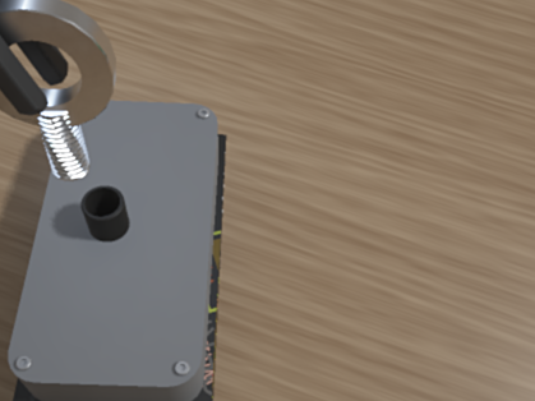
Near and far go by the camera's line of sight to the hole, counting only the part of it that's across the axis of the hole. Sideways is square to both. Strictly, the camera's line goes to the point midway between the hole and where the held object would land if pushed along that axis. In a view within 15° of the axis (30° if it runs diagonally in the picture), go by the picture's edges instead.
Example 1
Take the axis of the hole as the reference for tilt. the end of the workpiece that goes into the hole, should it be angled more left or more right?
right
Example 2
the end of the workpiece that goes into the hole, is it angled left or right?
left
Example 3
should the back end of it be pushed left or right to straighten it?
left
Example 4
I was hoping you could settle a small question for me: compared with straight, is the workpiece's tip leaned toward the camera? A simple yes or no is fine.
Yes
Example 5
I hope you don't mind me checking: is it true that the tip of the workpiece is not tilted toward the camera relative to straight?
No
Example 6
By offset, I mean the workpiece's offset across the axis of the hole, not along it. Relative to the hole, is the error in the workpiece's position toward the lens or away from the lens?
Toward the lens
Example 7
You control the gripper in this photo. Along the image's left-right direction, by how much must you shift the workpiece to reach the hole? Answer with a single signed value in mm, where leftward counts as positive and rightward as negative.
-5.3 mm
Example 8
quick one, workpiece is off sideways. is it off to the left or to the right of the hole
to the left
